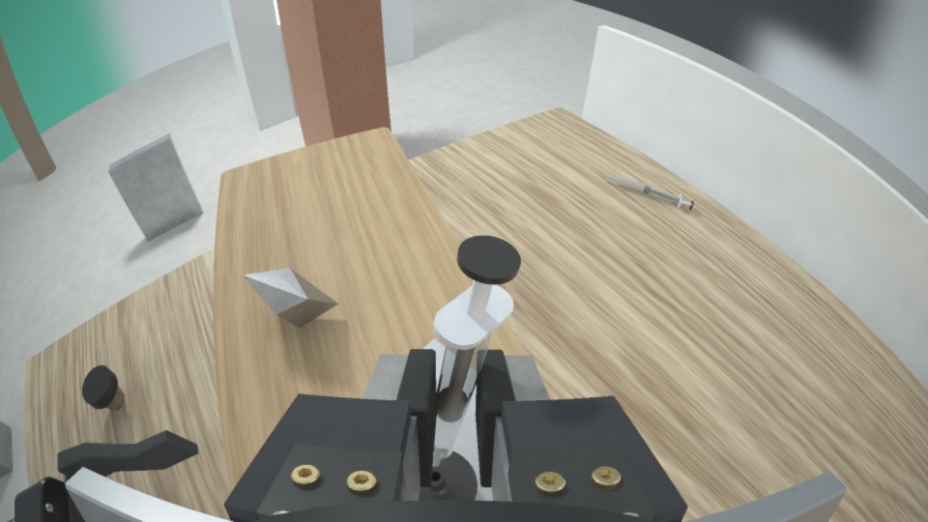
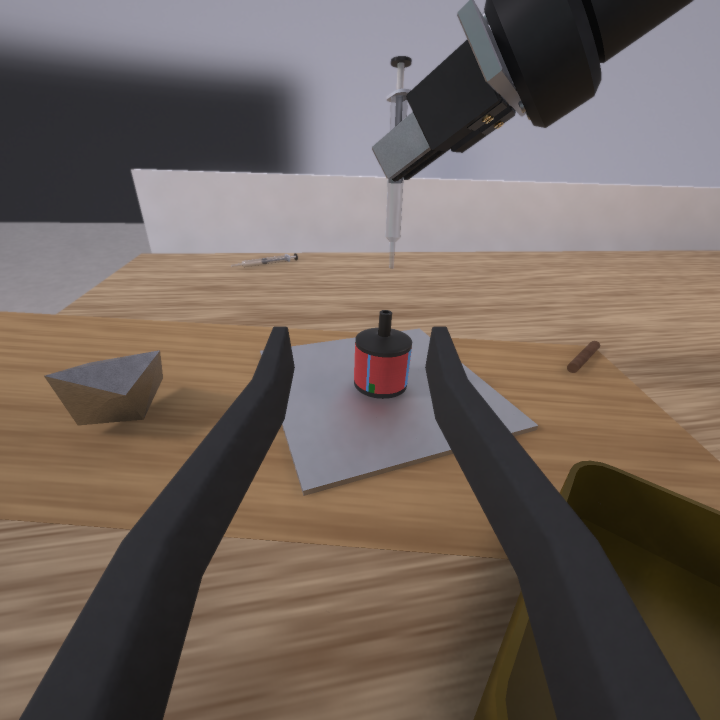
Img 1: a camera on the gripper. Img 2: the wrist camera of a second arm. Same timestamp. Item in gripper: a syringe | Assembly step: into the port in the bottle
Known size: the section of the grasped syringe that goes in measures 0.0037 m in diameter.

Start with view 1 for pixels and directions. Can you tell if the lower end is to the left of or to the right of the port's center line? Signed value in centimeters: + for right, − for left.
0.14
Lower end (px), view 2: [391, 268]
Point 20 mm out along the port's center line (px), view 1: [433, 466]
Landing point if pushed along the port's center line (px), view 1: [438, 478]
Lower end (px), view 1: [435, 463]
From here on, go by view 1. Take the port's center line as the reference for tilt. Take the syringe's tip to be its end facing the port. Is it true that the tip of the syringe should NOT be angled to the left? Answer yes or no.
yes
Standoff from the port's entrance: 2.99 cm
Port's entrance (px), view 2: [385, 312]
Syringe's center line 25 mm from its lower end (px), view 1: [441, 440]
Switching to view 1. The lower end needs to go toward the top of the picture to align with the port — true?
Yes
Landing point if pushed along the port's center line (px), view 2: [387, 311]
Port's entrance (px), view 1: [435, 476]
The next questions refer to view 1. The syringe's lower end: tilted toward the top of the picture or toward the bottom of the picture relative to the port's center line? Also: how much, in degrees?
5° down
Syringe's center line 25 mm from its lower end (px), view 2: [393, 226]
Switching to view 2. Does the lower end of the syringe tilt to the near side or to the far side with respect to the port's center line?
Near side
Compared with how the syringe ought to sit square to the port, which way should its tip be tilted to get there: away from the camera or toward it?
Away from the camera
